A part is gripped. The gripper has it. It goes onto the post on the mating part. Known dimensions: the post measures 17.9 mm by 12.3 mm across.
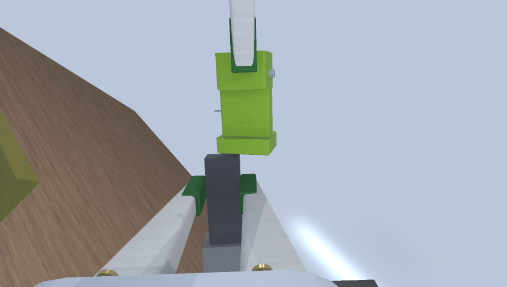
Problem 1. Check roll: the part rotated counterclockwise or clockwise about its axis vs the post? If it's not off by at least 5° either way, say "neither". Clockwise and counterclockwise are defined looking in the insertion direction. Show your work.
Across its leading end, its midline runs from [224, 148] to [273, 150]
Matched to the post, that would run from [222, 150] to [273, 148]
So it's rolled about 17° clockwise
Final answer: clockwise
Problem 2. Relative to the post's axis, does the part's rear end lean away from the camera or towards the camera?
towards
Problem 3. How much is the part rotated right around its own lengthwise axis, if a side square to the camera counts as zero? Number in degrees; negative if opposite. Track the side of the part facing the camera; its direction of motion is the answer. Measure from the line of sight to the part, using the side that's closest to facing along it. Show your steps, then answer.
Across its leading end, its midline runs from [224, 148] to [273, 150]
Square to the camera, that would run from [222, 150] to [273, 148]
So it's rolled about 16° left
Final answer: -16
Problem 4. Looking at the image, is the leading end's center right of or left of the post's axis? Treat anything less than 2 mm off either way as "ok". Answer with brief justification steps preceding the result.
Leading end at [248, 149], post at [222, 155]
Gap along the axis ≈ 2.6 mm
Pushed straight on, it lands at [248, 153]
Its miss has a component of 25.7 px right
Scale that way ≈ 1.86 px/mm
Offset = 25.7 / 1.86 = 13.8 mm
Final answer: right
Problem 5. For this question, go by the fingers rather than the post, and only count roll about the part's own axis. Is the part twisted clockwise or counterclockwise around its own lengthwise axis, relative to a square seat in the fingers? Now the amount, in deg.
clockwise, 17°
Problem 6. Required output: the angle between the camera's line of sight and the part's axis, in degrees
76°
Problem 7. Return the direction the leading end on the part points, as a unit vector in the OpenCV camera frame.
[0.03, 0.97, 0.23]
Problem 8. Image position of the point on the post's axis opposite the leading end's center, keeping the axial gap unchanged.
[222, 151]
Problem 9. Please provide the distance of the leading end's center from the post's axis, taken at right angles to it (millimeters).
14.0 mm
